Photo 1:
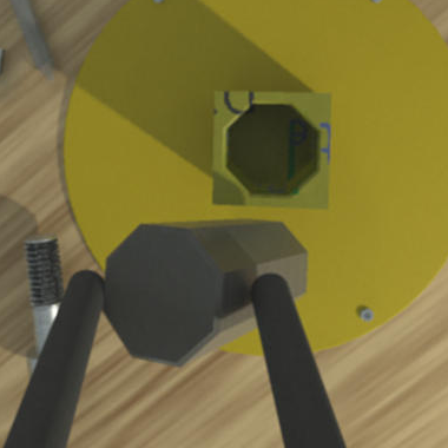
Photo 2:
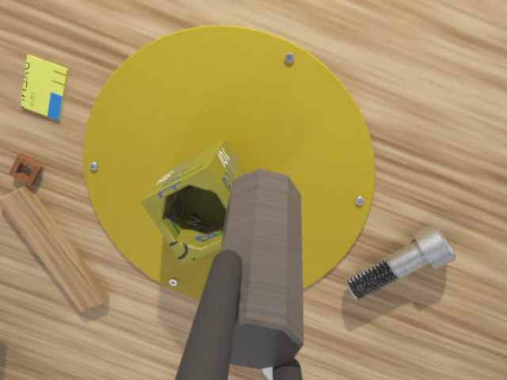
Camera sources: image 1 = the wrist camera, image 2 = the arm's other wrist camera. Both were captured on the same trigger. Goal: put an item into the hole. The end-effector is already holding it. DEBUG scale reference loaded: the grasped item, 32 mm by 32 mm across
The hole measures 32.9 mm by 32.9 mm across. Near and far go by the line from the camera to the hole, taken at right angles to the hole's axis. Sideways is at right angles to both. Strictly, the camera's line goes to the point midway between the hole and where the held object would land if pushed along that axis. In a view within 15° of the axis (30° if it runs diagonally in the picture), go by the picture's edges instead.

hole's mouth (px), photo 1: [271, 149]
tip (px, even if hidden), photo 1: [262, 266]
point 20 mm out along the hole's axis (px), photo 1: [271, 154]
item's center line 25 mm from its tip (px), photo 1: [236, 273]
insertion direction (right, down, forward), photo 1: [0.14, -0.03, 0.99]
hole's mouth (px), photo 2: [194, 218]
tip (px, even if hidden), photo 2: [264, 194]
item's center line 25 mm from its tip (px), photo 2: [261, 234]
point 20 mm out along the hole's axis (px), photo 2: [185, 236]
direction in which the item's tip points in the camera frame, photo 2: [0.06, -0.68, 0.73]
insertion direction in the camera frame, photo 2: [0.10, -0.38, 0.92]
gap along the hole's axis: 8 mm
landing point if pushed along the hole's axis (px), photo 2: [265, 189]
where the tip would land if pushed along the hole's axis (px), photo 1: [262, 260]
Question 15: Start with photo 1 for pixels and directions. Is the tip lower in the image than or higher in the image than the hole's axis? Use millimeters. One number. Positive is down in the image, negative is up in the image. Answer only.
40
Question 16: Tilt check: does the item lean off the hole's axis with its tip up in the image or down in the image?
down
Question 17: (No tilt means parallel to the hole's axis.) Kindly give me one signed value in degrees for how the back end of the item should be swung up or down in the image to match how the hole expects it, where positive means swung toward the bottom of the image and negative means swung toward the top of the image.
+8.7°
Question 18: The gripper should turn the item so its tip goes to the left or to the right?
So the tip goes to the left.
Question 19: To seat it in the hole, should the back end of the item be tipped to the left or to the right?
right
